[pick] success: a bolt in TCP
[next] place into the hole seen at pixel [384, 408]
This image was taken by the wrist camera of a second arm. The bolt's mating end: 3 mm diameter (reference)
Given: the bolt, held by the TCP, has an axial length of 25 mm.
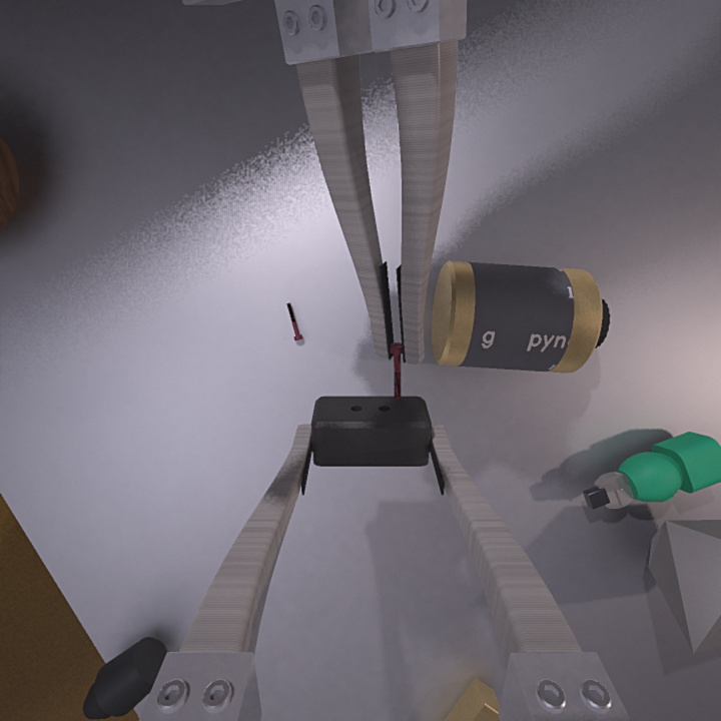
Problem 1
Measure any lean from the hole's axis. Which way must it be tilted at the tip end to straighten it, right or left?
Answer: left

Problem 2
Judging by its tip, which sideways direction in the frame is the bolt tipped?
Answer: Right

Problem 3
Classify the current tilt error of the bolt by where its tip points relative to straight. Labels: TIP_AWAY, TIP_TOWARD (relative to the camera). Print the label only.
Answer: TIP_AWAY

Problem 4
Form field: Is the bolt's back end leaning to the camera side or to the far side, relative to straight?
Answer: The back end leans 5.0° to the camera side.

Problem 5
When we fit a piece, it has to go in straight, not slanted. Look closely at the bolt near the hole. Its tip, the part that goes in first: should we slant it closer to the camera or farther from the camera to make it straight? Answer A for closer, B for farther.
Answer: A

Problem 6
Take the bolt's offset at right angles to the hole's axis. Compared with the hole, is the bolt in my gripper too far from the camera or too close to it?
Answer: It's too far from the camera.

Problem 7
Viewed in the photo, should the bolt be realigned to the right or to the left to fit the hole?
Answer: Left

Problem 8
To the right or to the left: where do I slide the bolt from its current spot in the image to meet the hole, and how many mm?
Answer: To the left, 5.4 mm
